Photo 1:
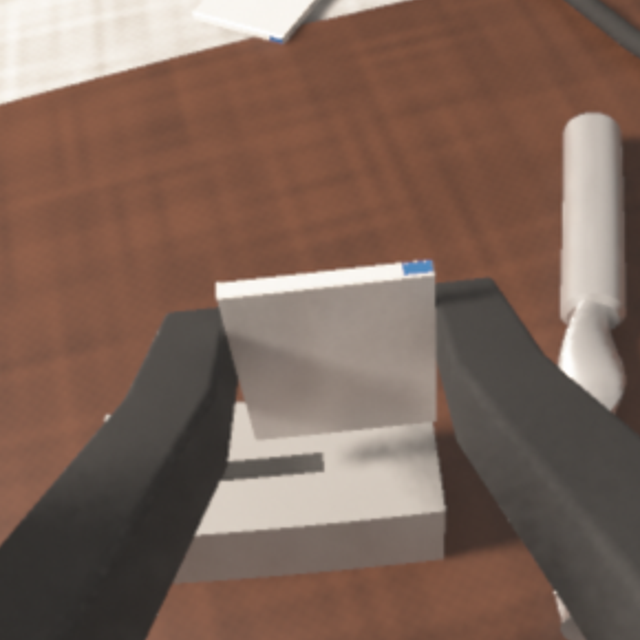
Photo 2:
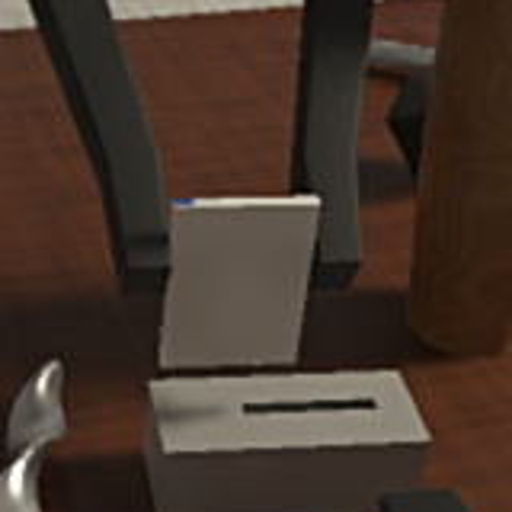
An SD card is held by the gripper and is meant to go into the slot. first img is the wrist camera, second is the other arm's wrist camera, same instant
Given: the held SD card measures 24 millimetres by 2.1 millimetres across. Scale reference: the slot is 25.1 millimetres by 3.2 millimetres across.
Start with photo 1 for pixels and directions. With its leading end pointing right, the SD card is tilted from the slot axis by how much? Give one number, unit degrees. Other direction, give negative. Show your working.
Leading end at [345, 425]
30 mm back along its center line: [326, 289]
If it were straight, that would be at [326, 289]
The difference has a component of 0.0 px left
At about 9.0 px/mm, that's 0.0 / 9.0 = 0.0 mm
Its top leans asin(0.0 / 30) = 0° that way
=> 0
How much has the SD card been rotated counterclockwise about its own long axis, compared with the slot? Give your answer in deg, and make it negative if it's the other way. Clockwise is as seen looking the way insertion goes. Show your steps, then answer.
Across its leading end, its midline runs from [255, 434] to [434, 415]
Matched to the slot, that would run from [255, 434] to [434, 415]
So it's rolled about 0°
=> 0
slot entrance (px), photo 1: [235, 470]
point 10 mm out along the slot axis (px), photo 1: [224, 435]
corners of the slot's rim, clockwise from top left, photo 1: [149, 467], [323, 452], [324, 471], [149, 487]
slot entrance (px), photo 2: [309, 406]
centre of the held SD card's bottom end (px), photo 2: [227, 362]
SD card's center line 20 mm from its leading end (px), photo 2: [238, 265]
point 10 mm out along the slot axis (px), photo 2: [317, 362]
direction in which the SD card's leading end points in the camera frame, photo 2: [-0.04, 0.78, 0.63]
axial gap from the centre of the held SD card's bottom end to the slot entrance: 10.3 mm
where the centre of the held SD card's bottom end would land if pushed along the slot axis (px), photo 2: [222, 408]
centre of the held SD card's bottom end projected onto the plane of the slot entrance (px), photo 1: [349, 462]
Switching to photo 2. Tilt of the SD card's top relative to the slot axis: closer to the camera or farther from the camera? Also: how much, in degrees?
0 degrees
